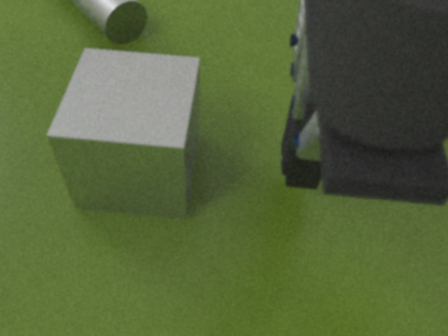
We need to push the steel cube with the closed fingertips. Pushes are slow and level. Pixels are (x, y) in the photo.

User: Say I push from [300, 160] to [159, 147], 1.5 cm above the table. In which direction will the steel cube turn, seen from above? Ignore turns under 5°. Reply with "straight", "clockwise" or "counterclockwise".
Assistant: straight
